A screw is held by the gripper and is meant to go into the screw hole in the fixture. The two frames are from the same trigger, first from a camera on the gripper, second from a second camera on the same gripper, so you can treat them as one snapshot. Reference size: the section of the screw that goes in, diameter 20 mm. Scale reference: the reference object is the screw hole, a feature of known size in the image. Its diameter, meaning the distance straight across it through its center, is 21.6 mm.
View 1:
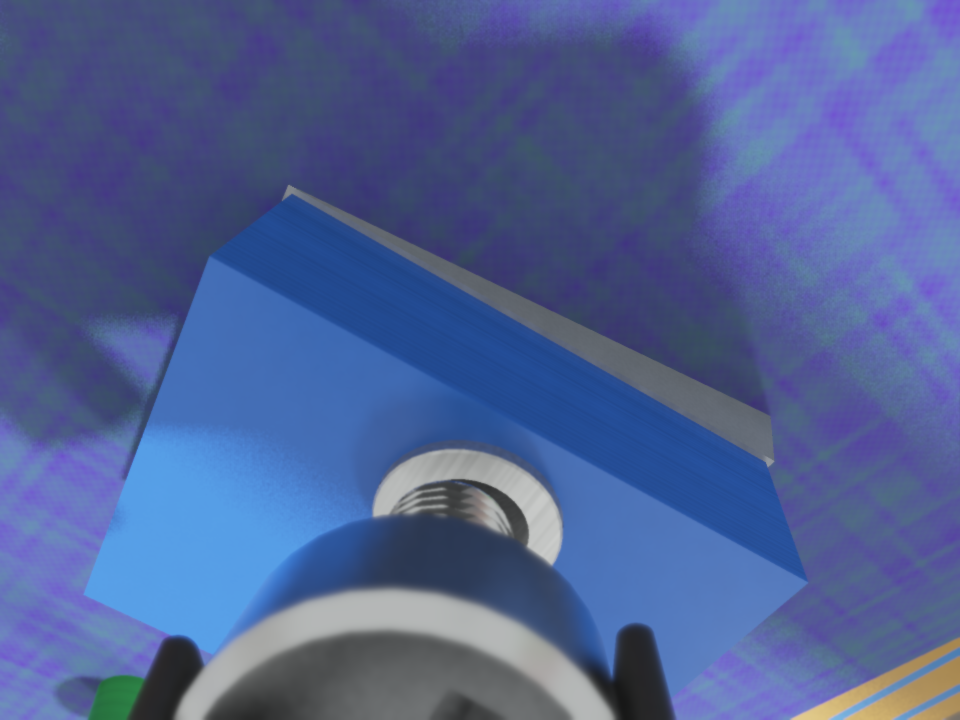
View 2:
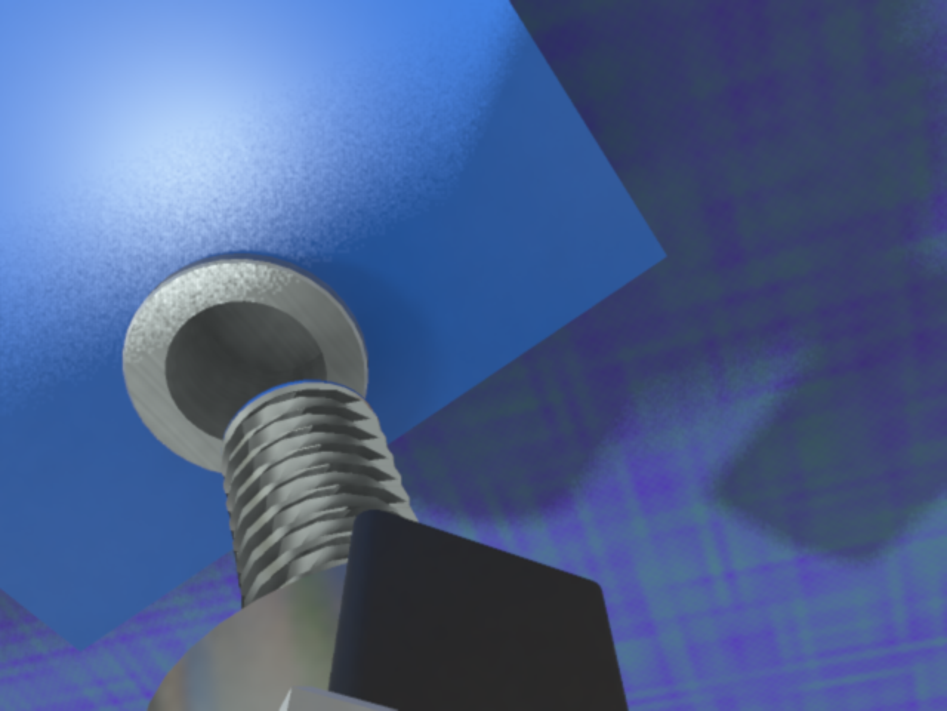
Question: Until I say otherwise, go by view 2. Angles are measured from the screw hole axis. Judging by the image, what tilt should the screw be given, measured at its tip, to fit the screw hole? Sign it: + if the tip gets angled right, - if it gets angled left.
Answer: 18°

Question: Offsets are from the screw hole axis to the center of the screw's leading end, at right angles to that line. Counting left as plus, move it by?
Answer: 9 mm

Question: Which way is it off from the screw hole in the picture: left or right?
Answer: Right

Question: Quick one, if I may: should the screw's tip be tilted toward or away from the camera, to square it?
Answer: Away

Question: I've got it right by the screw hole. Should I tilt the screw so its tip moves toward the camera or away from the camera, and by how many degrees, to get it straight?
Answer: Tip away from the camera, 8°
